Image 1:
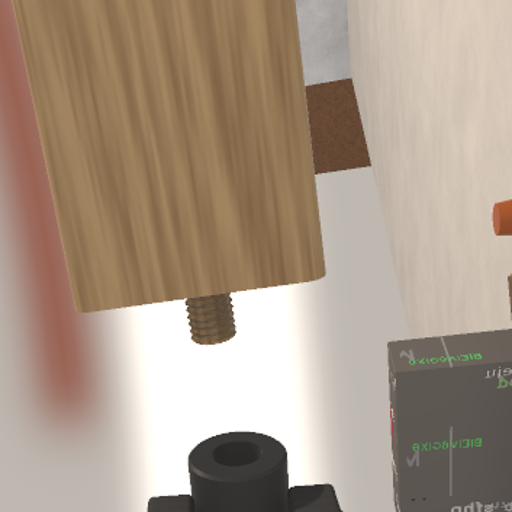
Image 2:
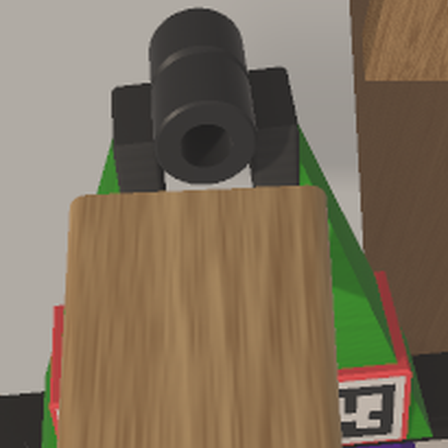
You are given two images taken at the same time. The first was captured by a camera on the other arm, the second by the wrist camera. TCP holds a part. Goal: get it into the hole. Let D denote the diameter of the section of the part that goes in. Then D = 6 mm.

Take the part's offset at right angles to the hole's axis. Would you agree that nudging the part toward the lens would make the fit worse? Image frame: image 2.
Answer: Yes

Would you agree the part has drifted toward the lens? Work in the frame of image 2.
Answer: Yes

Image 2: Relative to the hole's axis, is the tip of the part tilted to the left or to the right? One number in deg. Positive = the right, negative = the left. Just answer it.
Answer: +3

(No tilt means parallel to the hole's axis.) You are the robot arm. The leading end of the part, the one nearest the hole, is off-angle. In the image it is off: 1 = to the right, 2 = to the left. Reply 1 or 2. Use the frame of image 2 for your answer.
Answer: 1
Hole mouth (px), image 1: (236, 453)
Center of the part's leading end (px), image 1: (214, 336)
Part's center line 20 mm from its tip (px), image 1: (189, 176)
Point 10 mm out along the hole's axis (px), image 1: (231, 386)
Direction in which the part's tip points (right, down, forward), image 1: [0.16, 0.87, 0.46]
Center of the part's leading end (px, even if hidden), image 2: (200, 221)
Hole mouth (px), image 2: (205, 146)
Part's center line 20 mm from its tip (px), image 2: (201, 346)
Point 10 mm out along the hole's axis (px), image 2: (211, 195)
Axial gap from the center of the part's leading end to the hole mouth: 16.5 mm
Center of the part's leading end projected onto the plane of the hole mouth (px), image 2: (192, 138)
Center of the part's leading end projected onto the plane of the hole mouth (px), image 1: (224, 449)
